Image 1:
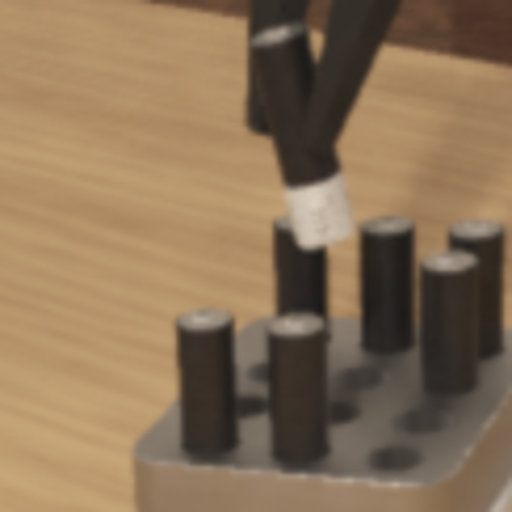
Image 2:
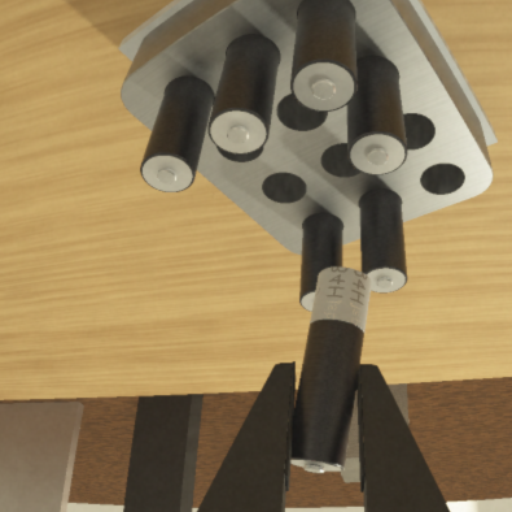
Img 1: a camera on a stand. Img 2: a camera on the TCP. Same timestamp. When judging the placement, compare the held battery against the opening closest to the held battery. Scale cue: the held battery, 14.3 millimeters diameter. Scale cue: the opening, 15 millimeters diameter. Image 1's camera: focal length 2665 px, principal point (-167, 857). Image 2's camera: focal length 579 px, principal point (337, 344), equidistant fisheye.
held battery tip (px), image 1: (326, 236)
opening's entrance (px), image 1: (331, 413)
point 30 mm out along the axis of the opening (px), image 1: (328, 299)
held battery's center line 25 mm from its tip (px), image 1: (302, 137)
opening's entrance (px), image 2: (344, 160)
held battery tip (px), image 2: (345, 278)
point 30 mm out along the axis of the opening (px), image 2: (344, 233)
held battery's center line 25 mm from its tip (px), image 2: (330, 367)
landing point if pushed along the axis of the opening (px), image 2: (344, 160)
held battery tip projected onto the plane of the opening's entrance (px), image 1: (331, 413)

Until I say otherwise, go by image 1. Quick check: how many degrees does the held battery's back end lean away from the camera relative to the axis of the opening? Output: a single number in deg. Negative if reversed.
1

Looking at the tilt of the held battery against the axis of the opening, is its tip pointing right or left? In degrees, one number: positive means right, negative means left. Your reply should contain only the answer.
12
